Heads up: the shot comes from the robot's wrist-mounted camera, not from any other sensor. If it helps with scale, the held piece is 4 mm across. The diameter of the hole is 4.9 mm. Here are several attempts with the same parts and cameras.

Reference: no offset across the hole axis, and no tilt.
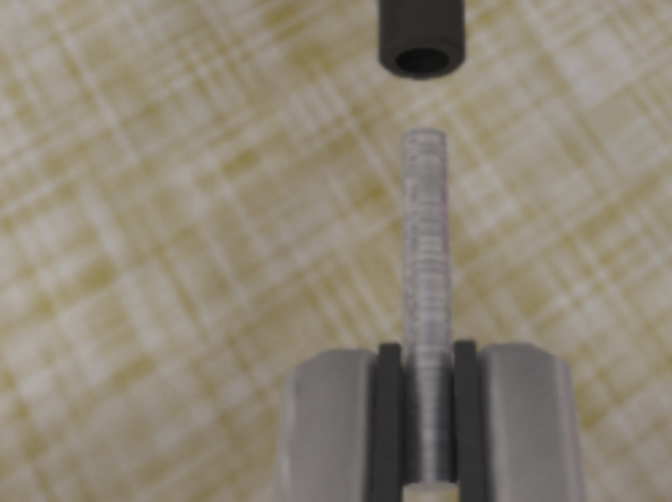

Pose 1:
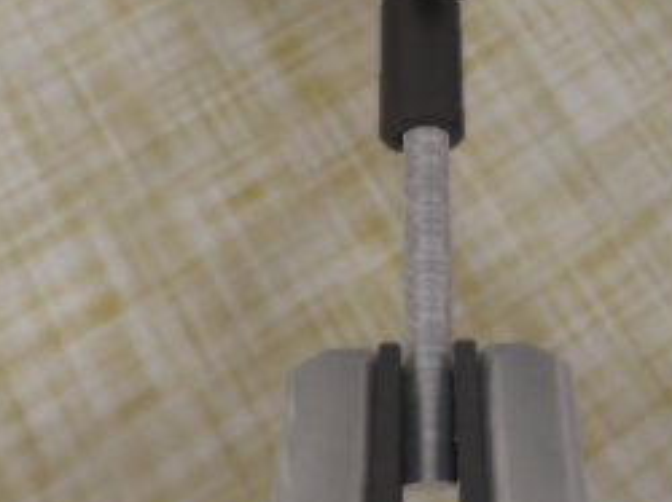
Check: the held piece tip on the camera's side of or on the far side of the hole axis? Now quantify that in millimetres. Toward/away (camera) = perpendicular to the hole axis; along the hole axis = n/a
7.9 mm to the camera's side

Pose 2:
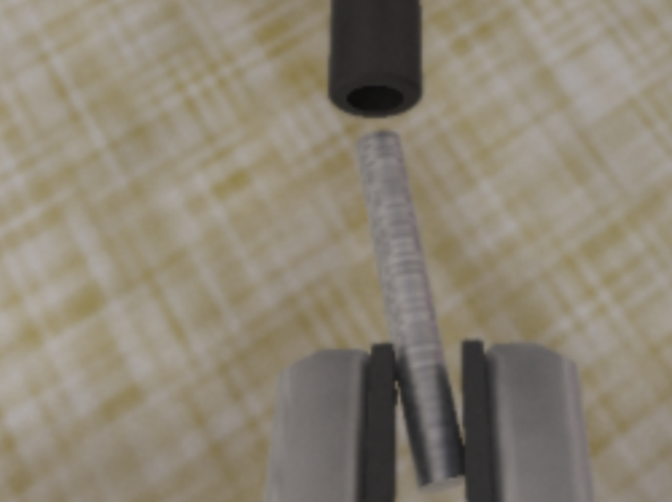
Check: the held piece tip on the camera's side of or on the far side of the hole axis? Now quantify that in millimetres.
4.3 mm to the far side

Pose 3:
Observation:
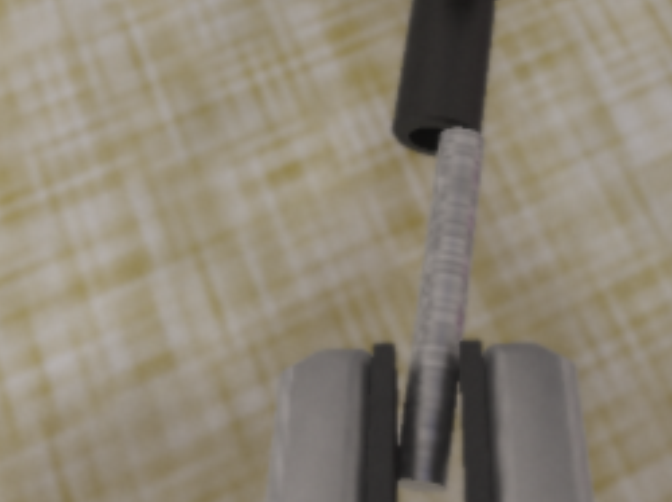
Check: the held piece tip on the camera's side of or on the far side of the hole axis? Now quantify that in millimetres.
3.3 mm to the camera's side

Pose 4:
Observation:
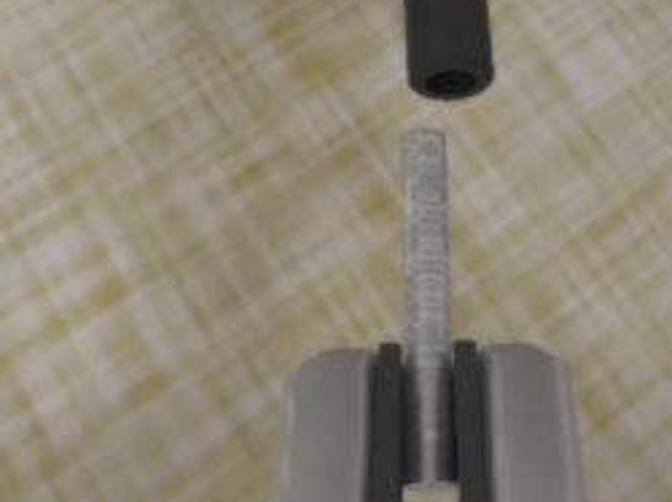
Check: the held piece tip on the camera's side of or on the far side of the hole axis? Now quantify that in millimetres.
2.6 mm to the camera's side

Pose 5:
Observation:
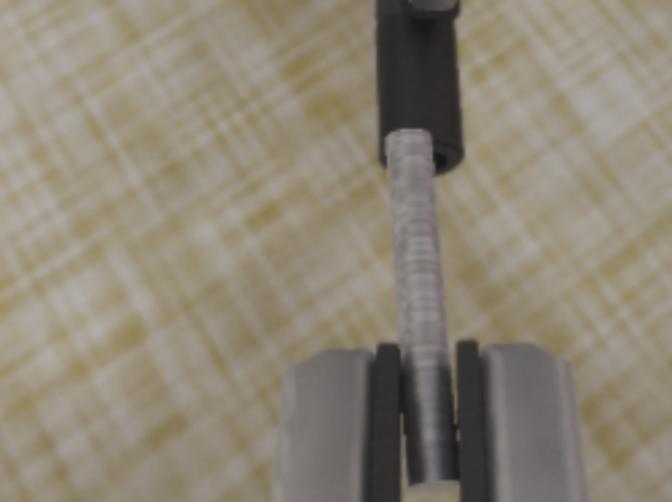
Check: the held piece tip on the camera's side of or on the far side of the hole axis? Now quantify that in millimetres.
8.5 mm to the camera's side

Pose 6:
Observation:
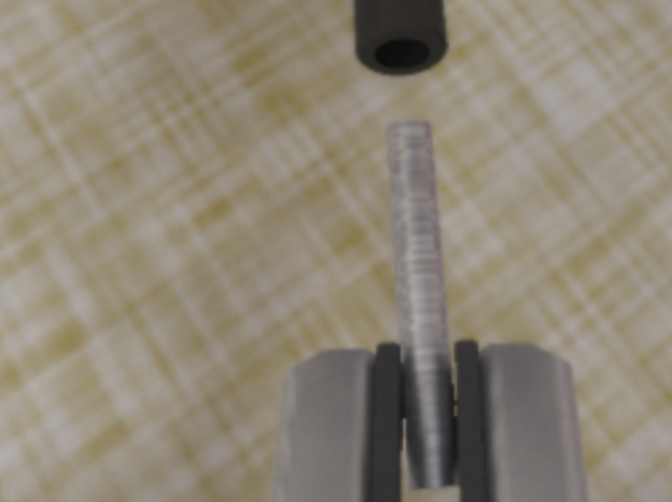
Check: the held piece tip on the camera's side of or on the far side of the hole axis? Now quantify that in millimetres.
2.7 mm to the far side

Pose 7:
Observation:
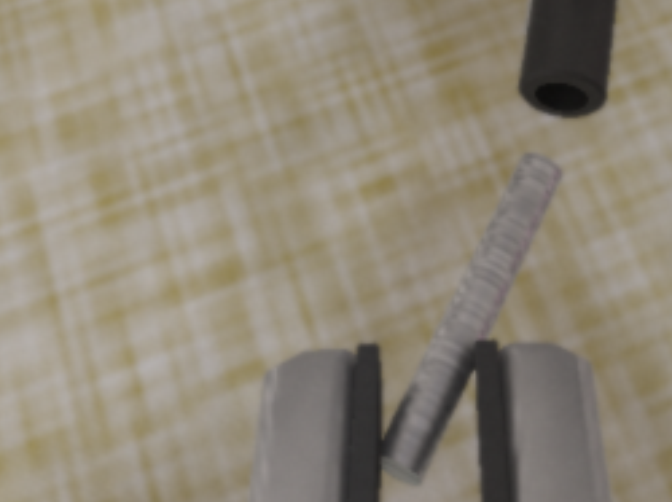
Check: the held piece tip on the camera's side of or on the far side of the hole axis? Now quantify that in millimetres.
0.6 mm to the far side
